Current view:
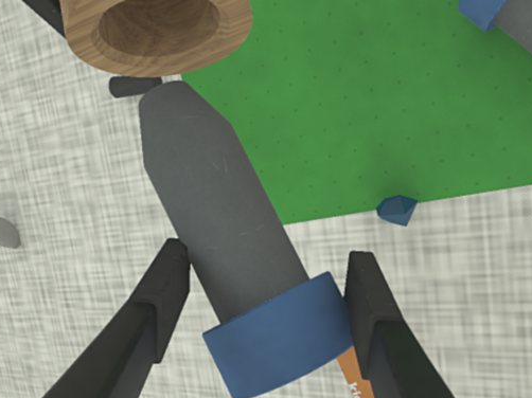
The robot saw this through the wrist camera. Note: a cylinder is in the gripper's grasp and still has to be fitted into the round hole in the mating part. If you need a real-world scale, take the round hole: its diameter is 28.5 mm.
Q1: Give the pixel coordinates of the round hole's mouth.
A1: [162, 34]

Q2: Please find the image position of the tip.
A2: [163, 96]

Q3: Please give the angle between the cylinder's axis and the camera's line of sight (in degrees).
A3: 66.1

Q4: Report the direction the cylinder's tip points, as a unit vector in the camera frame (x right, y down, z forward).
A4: [-0.44, -0.89, 0.08]

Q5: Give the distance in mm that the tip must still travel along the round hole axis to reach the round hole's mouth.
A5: 12.0 mm

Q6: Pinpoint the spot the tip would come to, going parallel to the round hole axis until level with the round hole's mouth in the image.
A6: [155, 50]

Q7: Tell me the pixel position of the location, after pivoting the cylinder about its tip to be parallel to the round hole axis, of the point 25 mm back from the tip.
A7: [180, 194]

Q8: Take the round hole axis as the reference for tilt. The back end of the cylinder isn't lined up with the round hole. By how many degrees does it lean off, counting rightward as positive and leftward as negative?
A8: +16.1°

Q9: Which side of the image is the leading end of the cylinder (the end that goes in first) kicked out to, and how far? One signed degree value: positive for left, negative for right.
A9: 16.1°

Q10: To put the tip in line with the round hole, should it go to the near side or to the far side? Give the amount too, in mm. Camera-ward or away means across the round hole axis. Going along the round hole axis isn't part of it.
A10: 7.1 mm to the near side

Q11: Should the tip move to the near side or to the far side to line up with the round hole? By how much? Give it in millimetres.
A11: 7.1 mm to the near side
